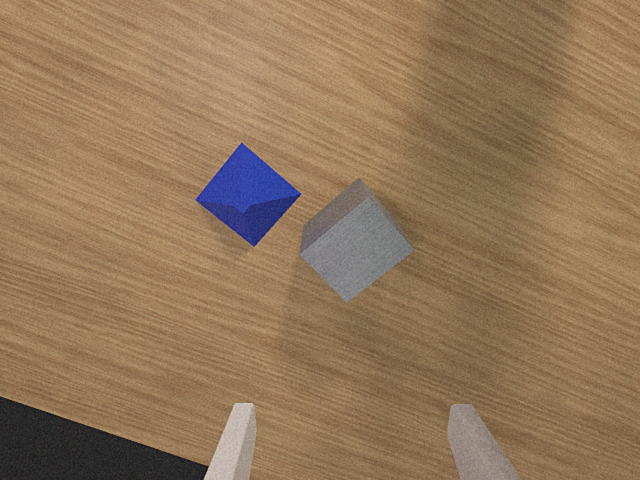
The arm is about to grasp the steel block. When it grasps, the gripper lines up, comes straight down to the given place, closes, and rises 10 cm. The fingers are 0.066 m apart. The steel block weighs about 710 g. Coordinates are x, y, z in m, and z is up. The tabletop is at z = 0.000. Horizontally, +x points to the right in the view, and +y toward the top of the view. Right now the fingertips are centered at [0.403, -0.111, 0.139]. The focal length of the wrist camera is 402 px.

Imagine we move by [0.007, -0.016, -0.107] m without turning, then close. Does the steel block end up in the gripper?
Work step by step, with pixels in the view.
Open fingertips: [295, 304] and [404, 305]
Their height above the table: 0.032 m
Way in: clear.
Between the pads: nothing. They close 0.005 m to the side of it.
Answer: No

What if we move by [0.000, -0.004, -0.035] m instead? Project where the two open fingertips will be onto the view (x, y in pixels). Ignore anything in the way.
[268, 363] and [423, 364]

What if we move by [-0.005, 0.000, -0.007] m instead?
[243, 402] and [427, 402]

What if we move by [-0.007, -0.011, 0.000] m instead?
[237, 443] and [425, 444]

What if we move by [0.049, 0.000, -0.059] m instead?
[376, 324] and [514, 325]

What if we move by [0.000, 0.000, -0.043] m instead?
[269, 344] and [418, 344]

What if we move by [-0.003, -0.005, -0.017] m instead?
[254, 394] and [425, 394]

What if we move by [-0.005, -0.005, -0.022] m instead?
[252, 386] and [419, 386]
